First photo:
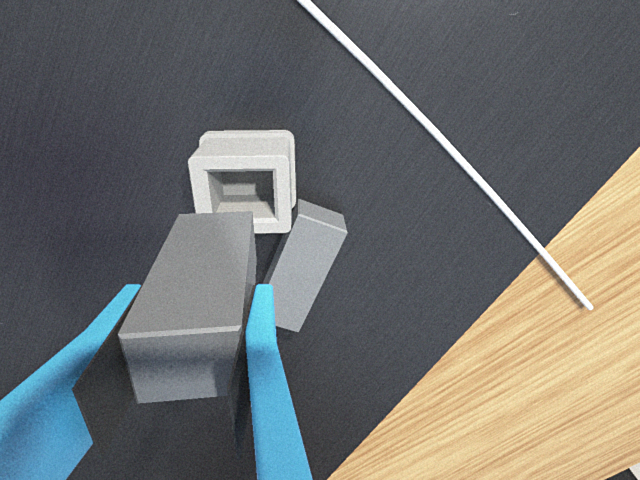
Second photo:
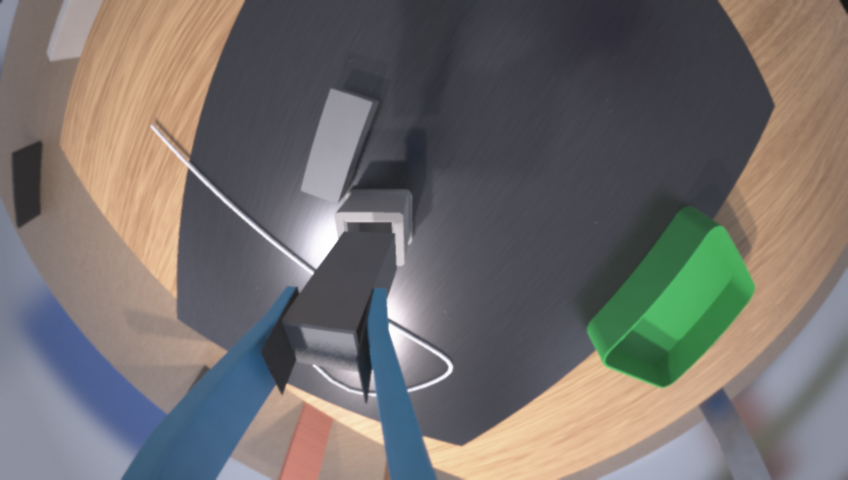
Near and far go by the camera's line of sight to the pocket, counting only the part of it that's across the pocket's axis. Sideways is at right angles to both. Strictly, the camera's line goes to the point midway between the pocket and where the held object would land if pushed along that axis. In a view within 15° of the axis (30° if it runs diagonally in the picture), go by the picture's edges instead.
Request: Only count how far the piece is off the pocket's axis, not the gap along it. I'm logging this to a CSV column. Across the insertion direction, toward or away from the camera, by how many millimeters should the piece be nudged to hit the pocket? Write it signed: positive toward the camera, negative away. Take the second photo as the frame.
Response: -8
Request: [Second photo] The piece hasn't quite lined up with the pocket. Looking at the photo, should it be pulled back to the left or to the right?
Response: It should be pulled back to the left.
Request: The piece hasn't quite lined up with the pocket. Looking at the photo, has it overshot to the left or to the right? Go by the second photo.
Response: It has overshot to the right.
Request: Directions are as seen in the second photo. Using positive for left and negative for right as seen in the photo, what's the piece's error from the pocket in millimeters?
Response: -3 mm
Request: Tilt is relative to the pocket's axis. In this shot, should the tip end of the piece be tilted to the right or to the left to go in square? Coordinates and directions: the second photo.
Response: It should be tilted to the left.
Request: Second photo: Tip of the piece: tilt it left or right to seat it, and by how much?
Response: Left by 3°
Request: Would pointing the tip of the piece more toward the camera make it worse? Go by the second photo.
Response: Yes
